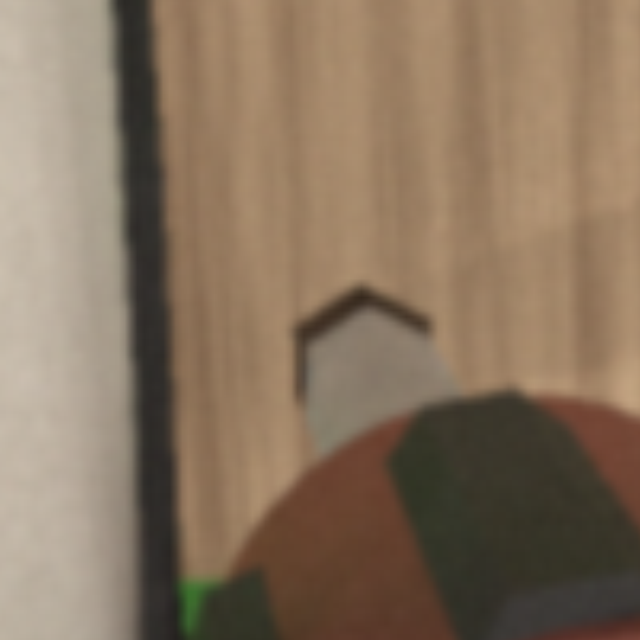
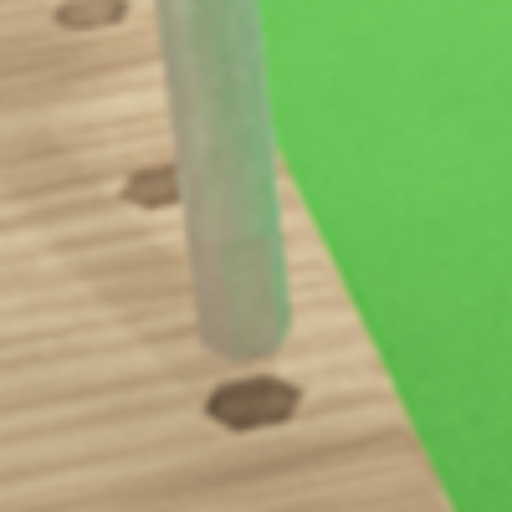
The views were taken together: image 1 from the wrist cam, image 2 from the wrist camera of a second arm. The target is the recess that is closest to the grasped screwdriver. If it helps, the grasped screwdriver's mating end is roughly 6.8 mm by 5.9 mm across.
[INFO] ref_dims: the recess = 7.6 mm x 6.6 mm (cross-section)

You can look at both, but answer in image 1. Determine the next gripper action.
It's lined up and straight, so push it straight in.
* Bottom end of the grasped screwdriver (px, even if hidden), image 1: [370, 379]
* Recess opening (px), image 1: [363, 361]
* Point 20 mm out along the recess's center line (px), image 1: [389, 421]
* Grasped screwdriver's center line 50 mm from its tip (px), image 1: [449, 561]
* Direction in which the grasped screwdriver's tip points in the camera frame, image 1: [0.04, -0.21, 0.98]
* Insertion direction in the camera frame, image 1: [0.04, -0.21, 0.98]
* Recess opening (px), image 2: [253, 402]
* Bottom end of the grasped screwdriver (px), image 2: [247, 339]
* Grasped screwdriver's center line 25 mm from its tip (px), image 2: [208, 22]
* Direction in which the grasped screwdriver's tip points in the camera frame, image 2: [0.08, 0.81, 0.59]
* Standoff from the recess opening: 5.4 mm
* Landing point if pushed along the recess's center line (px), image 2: [255, 401]
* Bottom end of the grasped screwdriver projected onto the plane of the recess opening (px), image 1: [363, 364]
